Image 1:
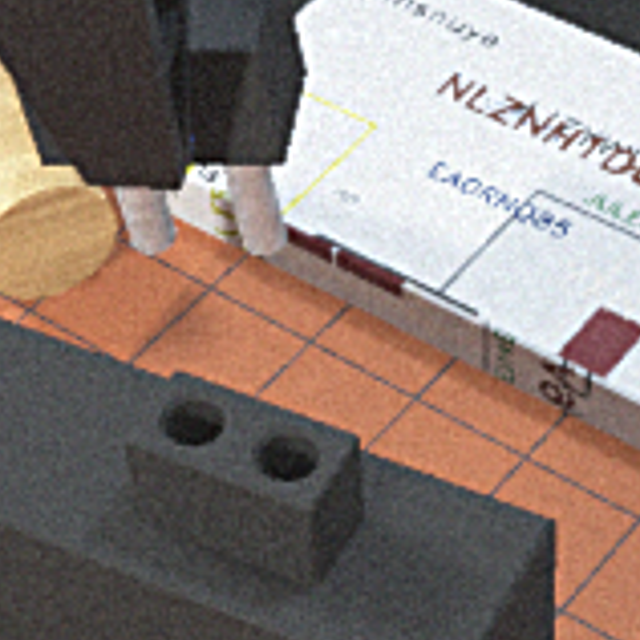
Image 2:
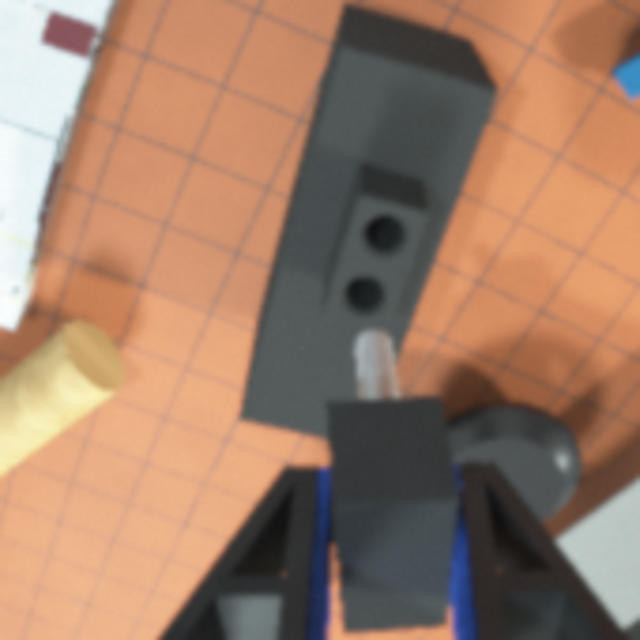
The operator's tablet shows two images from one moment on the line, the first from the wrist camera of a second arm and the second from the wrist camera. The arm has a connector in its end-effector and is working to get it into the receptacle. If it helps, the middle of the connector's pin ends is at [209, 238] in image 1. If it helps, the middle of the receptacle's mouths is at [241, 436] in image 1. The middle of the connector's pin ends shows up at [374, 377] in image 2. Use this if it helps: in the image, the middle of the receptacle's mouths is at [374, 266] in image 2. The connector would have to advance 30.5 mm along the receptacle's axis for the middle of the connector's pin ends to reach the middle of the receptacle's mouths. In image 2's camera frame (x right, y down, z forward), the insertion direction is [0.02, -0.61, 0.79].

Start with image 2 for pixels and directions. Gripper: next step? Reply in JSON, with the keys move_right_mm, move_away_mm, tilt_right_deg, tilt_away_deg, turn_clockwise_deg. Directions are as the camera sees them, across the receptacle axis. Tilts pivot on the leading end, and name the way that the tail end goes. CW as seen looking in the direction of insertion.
{"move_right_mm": 0.5, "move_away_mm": -1.3, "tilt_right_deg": -3, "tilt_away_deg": -6, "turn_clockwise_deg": 18}
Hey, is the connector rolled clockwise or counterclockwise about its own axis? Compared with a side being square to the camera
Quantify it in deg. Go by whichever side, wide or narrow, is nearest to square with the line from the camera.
4° clockwise
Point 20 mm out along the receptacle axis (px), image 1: [228, 312]
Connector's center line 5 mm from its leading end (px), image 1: [200, 205]
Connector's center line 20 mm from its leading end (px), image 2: [386, 485]
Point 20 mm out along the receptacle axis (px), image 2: [376, 329]
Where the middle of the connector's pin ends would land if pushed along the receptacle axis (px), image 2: [371, 272]
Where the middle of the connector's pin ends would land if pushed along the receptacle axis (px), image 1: [231, 431]
